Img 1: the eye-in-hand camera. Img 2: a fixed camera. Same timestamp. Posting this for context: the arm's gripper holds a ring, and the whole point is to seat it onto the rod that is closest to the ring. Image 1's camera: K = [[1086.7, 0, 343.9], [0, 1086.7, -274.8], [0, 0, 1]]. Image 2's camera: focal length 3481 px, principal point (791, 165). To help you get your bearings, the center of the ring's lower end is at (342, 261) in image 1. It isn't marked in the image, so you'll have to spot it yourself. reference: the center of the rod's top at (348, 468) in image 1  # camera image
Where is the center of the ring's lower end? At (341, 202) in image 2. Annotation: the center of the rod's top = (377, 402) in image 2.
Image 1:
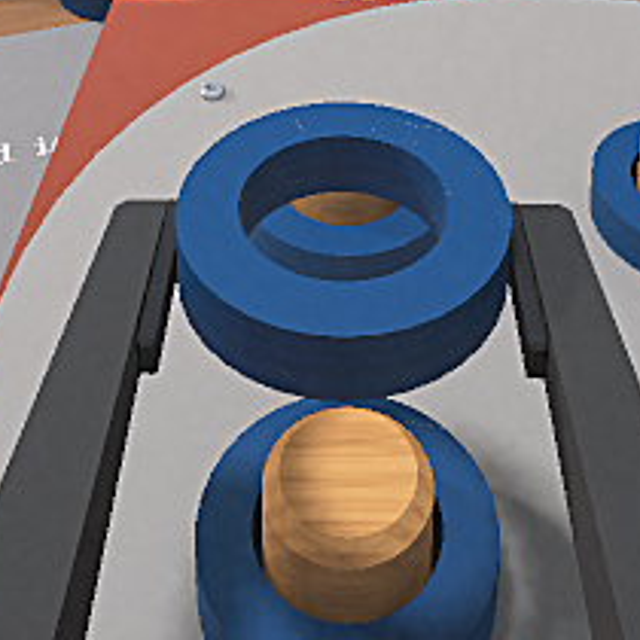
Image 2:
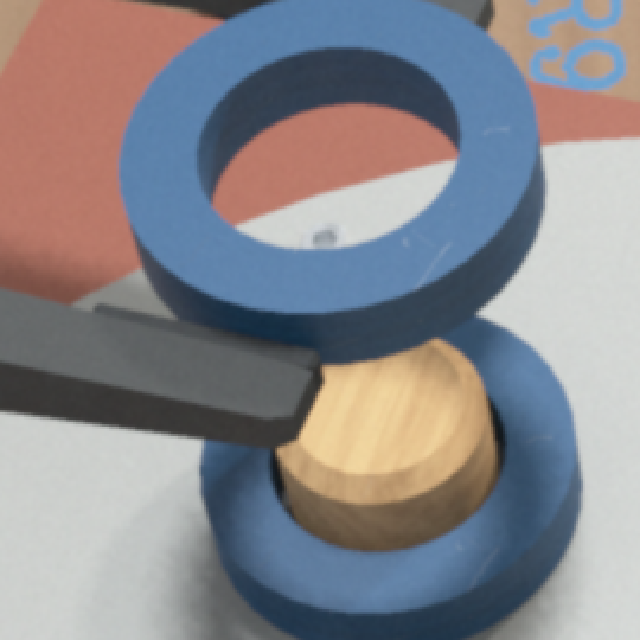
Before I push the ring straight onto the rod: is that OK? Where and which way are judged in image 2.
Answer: Yes. It's lined up and straight, so push it straight on.
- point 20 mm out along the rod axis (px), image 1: (349, 332)
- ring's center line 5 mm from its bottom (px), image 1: (343, 224)
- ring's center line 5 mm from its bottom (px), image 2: (333, 167)
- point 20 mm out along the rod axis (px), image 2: (348, 274)
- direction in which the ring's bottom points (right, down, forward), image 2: [0.04, 0.64, 0.77]
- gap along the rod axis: 29.5 mm
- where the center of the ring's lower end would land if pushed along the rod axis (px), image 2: (383, 396)
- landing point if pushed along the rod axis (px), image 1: (340, 466)
